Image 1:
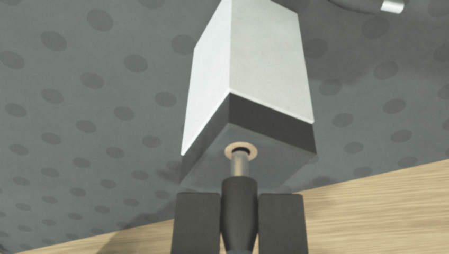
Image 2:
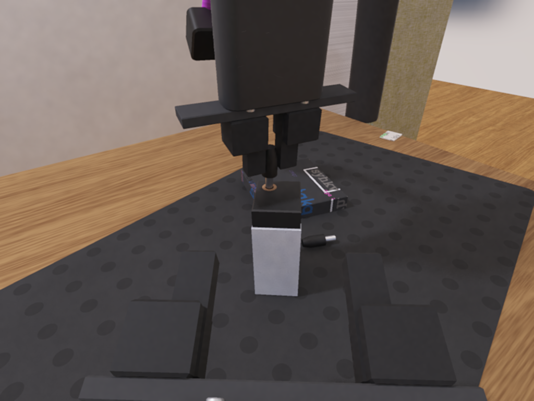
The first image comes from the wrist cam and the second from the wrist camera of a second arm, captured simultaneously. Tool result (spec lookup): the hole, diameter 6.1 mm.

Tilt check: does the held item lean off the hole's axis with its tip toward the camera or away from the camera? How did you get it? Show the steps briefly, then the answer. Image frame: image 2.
If it were straight, the held item would be seen about 59° from end-on
It's seen about 55° from end-on
Its rear end leans 59 - 55 = 4° toward the camera, so its tip points away from the camera
So: away

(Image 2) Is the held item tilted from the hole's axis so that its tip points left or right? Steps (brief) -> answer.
Tip at [269, 187]
30 mm back along its center line: [270, 149]
If it were straight, that would be at [268, 147]
The difference has a component of 1.4 px right
At about 1.53 px/mm, that's 1.4 / 1.53 = 0.9 mm
Its rear end leans asin(0.9 / 30) = 2° that way, so its tip points left
So: left

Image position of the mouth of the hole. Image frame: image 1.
[241, 152]

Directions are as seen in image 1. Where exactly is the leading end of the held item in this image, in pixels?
[239, 153]

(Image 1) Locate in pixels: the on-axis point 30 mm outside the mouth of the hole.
[240, 241]

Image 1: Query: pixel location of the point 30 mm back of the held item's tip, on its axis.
[239, 246]

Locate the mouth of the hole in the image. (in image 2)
[269, 187]

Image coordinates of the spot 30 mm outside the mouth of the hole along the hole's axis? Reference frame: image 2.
[268, 148]

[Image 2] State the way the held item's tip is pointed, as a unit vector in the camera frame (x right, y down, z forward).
[-0.02, 0.79, 0.61]

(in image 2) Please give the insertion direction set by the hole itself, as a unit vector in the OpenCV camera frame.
[0.01, 0.83, 0.55]

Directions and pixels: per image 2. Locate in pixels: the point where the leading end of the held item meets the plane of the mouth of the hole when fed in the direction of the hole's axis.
[269, 187]

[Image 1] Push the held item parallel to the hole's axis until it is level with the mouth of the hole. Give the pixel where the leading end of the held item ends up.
[239, 153]
